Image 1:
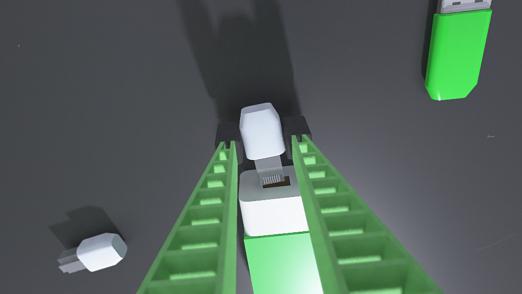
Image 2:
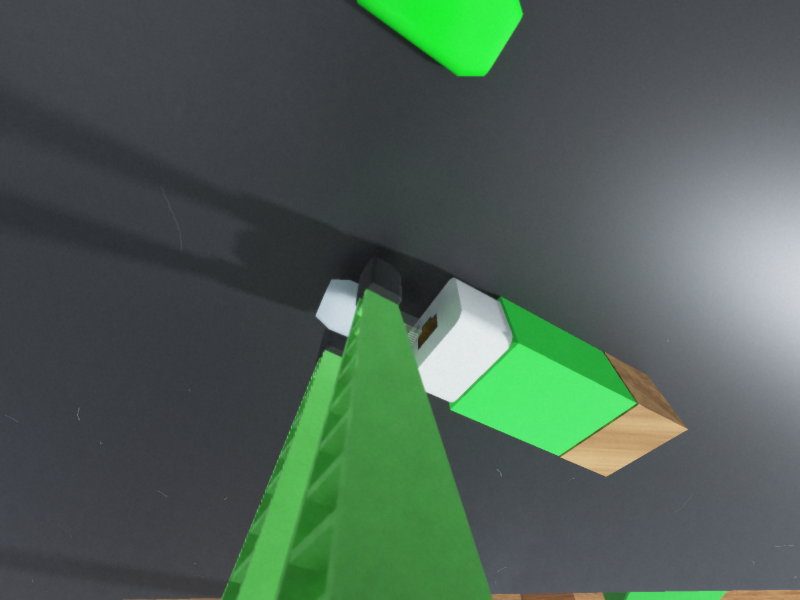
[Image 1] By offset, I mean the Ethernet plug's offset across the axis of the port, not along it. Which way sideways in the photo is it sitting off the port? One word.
left

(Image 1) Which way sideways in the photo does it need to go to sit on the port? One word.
right

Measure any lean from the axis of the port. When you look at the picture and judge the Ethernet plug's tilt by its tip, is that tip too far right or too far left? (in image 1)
The tip is too far right.

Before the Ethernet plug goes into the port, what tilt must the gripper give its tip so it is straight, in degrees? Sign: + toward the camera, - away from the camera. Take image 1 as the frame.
-3°

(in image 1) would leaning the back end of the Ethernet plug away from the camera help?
no

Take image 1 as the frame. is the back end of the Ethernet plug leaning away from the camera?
yes

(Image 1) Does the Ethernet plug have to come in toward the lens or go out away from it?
out
